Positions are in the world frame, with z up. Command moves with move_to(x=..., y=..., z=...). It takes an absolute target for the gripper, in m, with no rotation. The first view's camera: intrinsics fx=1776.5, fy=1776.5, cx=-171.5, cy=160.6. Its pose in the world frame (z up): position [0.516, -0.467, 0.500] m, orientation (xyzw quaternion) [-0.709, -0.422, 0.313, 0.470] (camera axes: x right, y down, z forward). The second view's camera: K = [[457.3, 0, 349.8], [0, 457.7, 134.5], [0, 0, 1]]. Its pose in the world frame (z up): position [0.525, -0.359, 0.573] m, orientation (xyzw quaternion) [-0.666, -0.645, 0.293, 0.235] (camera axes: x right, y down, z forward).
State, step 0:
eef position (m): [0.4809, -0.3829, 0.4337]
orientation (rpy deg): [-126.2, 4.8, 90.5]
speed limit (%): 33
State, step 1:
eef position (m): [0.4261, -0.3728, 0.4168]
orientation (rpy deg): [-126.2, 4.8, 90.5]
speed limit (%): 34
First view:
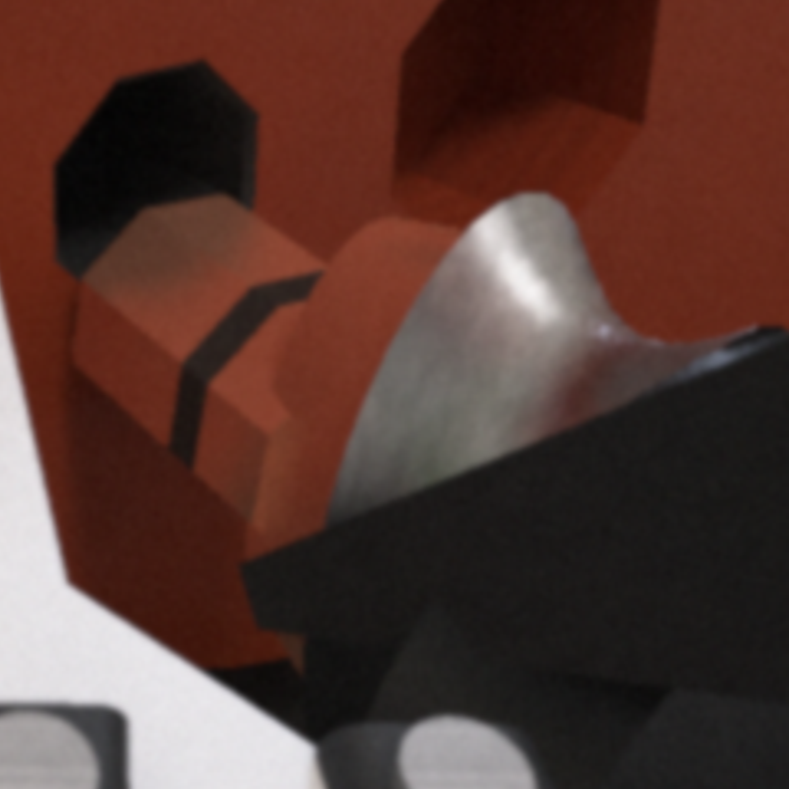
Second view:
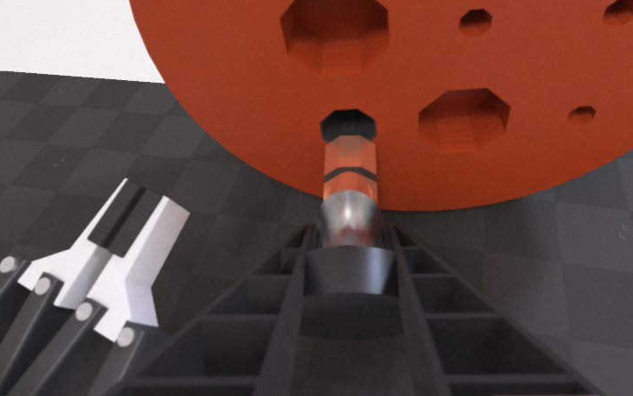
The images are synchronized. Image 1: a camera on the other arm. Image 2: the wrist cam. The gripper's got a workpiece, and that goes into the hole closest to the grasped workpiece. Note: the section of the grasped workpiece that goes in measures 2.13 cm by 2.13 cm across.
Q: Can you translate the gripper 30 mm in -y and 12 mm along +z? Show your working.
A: Now at [0.4261, -0.3728, 0.4168]
Move by [0.0000, -0.0300, 0.0120]
x: 0.4261 + 0.0000 = 0.4261
y: -0.3728 - 0.0300 = -0.4028
z: 0.4168 + 0.0120 = 0.4288
So: move_to(x=0.4261, y=-0.4028, z=0.4288)

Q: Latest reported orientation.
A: [-126.2, 4.8, 90.5]

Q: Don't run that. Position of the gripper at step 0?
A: [0.4809, -0.3829, 0.4337]

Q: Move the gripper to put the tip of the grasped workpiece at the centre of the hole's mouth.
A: move_to(x=0.4247, y=-0.3729, z=0.4278)
